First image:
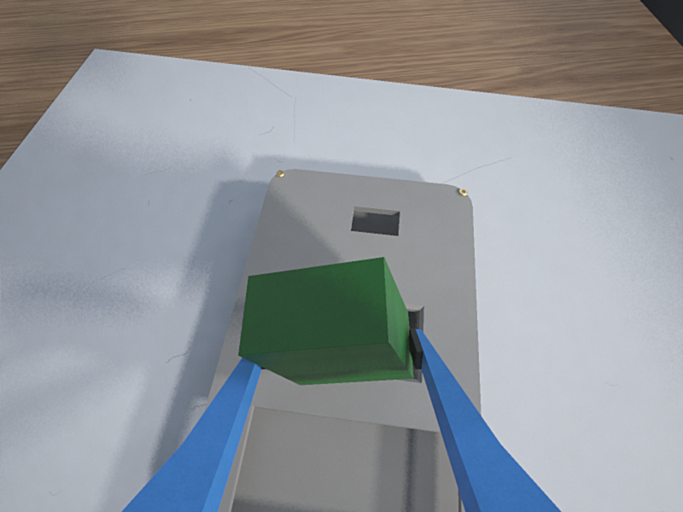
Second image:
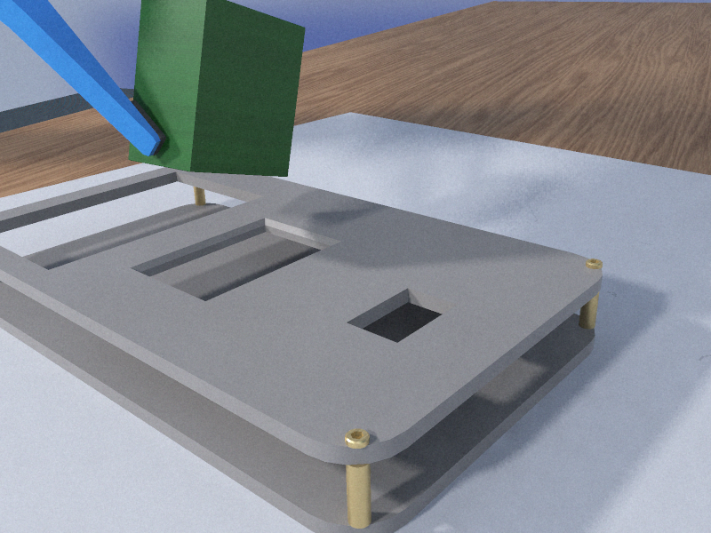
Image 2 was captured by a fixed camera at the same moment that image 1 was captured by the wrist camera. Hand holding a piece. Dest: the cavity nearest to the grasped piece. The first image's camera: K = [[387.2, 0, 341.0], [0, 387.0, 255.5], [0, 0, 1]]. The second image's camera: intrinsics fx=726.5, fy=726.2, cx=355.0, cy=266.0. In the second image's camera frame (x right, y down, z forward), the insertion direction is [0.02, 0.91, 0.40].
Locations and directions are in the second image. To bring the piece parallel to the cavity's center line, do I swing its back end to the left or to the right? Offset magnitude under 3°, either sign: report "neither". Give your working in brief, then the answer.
Bottom at [212, 169]
30 mm back along its center line: [221, 75]
If it were straight, that would be at [202, 75]
The difference has a component of 19.6 px to the right
At about 3.24 px/mm, that's 19.6 / 3.24 = 6.0 mm
Its back end leans asin(6.0 / 30) = 12° that way, so its bottom points to the left
Answer: left

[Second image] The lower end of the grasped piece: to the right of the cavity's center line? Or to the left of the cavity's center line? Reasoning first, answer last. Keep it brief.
Bottom at [212, 169], cavity at [239, 254]
Gap along the axis ≈ 25.2 mm
Pushed straight in, it lands at [219, 240]
Its miss has a component of 17.9 px to the left
Scale that way ≈ 3.05 px/mm
Offset = 17.9 / 3.05 = 5.9 mm
Answer: left

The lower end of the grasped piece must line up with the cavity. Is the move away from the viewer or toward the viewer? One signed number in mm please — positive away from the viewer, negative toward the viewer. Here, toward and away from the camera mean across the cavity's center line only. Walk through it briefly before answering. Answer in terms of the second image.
The second image: bottom at [212, 169], cavity at [239, 254]
The first image: bottom at [354, 348], cavity at [363, 335]
Let g be the gap along the axis, d the offset away from the second image's camera, and s the offset to the right in the second image
s ≈ -5.9 mm
In the second image it looks 28.4 mm out along the axis: 0.93 g + 0.38 d + 0.01 s = 28.4
In the first image it looks -6.0 mm out along the axis: 0.3 g - 0.78 d + 0.54 s = -6.0
Solving: g = 25.2 mm, d = 13.3 mm
Answer: -13.3

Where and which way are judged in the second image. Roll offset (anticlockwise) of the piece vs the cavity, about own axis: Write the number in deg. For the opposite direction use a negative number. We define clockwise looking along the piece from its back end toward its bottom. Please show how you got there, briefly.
Across its bottom, its midline runs from [183, 163] to [242, 174]
Matched to the cavity, that would run from [187, 164] to [238, 174]
So it's rolled about 7° anticlockwise
Answer: 7

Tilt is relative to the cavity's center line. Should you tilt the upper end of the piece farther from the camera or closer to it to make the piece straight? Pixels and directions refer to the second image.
closer

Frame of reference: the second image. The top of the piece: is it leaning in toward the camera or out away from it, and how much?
Out away from the camera, 12 degrees

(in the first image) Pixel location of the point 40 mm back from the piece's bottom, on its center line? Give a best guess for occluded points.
[322, 316]

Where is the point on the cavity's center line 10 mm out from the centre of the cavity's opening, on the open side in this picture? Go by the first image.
[364, 328]

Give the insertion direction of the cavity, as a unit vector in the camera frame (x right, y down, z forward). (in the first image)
[0.00, 0.48, 0.88]

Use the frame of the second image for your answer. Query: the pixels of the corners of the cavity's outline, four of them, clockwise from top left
[138, 267], [264, 220], [333, 241], [206, 297]

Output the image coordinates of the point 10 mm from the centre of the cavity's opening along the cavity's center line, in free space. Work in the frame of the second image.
[236, 225]

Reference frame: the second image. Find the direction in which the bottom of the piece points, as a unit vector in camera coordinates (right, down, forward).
[-0.13, 0.98, 0.17]

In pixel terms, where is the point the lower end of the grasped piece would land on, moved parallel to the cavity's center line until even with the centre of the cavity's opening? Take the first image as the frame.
[352, 363]

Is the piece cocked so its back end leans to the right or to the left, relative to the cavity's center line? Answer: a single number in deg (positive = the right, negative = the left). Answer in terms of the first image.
-17
